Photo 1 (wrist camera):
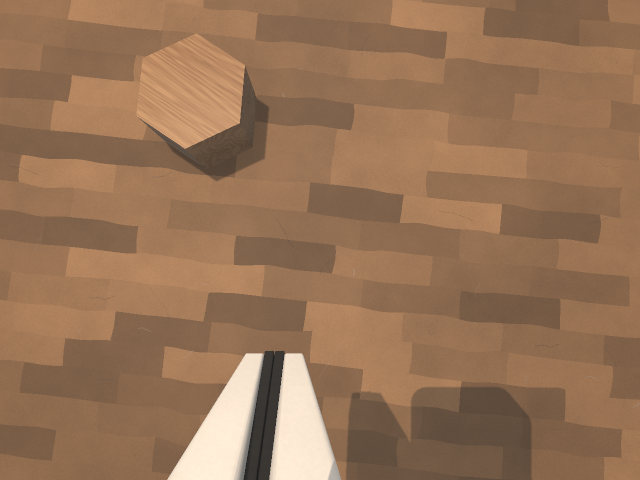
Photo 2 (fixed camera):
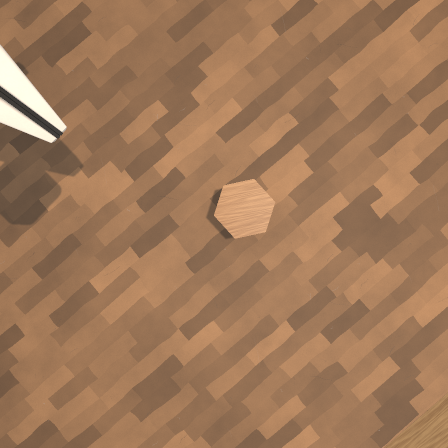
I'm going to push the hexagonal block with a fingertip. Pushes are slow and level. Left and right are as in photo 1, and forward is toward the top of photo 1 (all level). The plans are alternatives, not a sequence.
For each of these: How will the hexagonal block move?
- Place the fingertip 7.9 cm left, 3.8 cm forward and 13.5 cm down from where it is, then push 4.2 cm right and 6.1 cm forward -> It slides, and turns counterclockwise by about 35° (seen from above).
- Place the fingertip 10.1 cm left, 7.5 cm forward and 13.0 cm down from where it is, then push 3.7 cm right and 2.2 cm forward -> It slides along with almost no turn.
